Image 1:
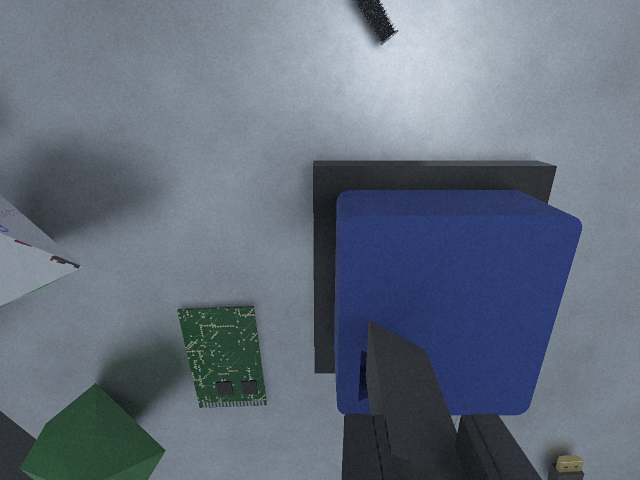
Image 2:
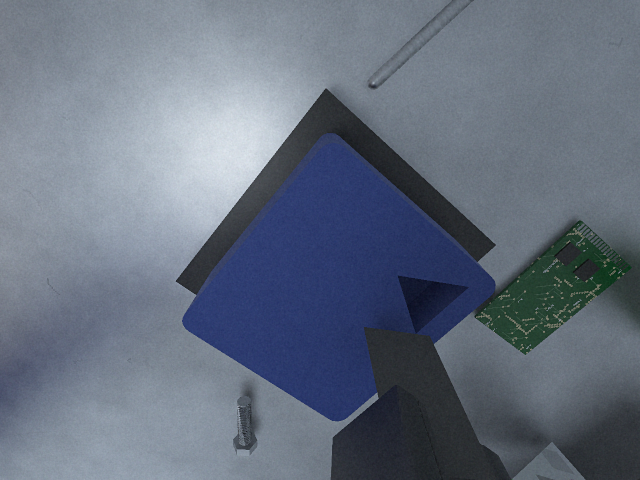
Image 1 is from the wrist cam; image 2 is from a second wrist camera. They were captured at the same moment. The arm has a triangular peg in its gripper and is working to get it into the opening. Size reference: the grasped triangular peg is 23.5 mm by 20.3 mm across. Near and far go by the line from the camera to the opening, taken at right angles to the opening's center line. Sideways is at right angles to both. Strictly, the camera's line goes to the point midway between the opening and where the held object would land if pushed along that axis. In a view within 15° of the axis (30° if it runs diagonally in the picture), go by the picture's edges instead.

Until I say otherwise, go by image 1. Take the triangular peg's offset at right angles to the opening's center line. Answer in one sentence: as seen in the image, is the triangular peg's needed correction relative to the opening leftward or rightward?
Its needed correction is leftward.
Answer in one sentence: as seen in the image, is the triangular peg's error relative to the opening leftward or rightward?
Its error is rightward.
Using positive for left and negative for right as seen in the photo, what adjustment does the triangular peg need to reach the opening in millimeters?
+5 mm
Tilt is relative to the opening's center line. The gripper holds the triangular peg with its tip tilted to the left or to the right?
The tip is tilted to the right.
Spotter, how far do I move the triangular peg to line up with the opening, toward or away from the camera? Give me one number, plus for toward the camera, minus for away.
-19 mm
